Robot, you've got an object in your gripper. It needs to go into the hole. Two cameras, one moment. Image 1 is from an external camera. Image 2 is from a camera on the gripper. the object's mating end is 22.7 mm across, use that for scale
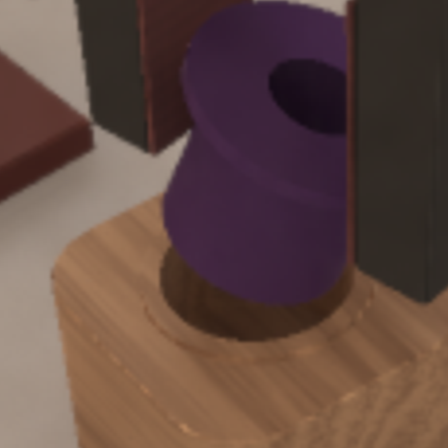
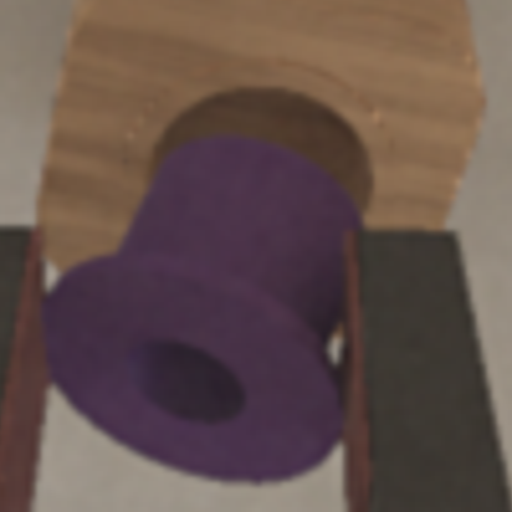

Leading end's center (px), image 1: [254, 230]
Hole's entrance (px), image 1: [257, 271]
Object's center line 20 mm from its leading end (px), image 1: [314, 107]
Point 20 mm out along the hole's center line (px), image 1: [247, 141]
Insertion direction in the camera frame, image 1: [0.07, 0.69, 0.72]
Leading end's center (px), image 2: [259, 220]
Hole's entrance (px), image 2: [259, 184]
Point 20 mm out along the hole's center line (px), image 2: [259, 299]
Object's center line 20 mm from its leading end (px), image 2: [191, 369]
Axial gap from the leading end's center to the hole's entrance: 6.5 mm
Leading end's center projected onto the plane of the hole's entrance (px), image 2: [259, 184]
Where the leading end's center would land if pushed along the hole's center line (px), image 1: [257, 271]

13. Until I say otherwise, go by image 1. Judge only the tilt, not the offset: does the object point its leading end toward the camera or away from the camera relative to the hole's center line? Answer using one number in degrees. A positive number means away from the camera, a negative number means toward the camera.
3.8

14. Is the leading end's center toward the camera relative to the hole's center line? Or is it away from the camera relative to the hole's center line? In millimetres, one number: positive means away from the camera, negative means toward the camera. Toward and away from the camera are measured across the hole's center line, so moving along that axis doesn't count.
0.0

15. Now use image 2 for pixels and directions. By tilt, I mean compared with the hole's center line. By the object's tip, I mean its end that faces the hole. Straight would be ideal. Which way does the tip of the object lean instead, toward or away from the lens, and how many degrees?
Toward the lens, 13.4°

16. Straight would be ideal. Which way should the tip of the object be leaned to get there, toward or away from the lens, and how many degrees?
Away from the lens, 13.4°
